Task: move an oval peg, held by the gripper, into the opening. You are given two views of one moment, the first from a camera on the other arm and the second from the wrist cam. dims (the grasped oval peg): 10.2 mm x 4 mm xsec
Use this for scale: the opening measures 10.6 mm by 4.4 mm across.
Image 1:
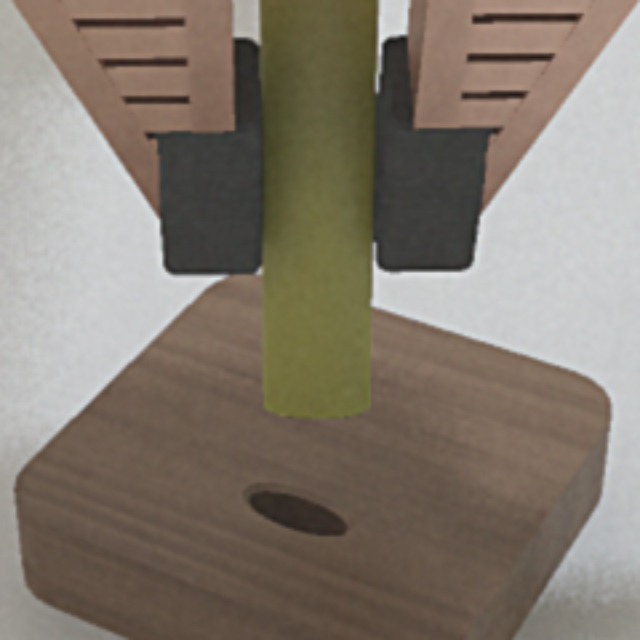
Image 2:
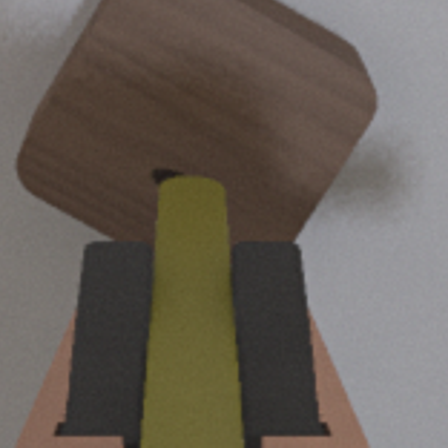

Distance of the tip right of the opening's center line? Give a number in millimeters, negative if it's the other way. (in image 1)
1.8

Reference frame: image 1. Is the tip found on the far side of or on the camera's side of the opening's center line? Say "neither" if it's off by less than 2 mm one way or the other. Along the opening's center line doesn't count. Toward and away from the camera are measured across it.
Far side

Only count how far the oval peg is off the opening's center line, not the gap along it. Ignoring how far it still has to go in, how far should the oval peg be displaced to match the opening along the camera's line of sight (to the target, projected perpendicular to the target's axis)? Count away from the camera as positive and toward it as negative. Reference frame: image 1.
-5.7 mm

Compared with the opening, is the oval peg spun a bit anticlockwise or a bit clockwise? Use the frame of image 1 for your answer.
anticlockwise

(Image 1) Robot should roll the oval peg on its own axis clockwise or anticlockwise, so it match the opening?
clockwise

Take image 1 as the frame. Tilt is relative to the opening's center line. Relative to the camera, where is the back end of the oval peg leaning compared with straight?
Away from the camera

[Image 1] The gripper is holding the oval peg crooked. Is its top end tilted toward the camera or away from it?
away

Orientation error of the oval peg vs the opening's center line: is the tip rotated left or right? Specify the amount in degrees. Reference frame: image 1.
0 degrees
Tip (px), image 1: x=316, y=409
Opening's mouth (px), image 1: x=297, y=509
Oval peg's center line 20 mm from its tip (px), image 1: x=317, y=228
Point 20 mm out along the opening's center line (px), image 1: x=298, y=341
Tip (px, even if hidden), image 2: x=192, y=187
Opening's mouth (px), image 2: x=180, y=189
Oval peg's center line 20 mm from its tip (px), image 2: x=192, y=276
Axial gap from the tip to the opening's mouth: 7.6 mm
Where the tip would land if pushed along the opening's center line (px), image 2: x=192, y=157
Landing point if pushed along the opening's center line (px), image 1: x=316, y=470

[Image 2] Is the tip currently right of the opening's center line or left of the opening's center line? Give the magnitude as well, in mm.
1.9 mm right

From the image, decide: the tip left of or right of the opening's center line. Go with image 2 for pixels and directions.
Right
